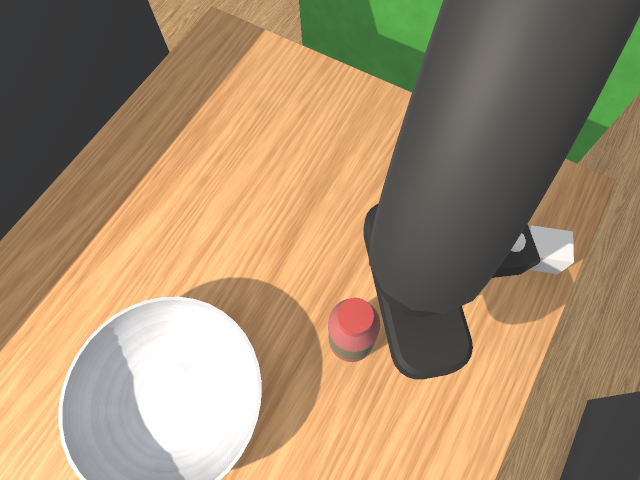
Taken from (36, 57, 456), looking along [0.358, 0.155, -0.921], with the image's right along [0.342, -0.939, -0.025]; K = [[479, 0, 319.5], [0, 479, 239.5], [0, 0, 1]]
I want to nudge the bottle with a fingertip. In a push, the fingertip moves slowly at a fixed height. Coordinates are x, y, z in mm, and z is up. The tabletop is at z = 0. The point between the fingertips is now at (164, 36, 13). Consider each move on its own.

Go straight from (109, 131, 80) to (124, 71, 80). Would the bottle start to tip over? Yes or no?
Yes

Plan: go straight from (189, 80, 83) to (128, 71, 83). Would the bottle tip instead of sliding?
Yes.
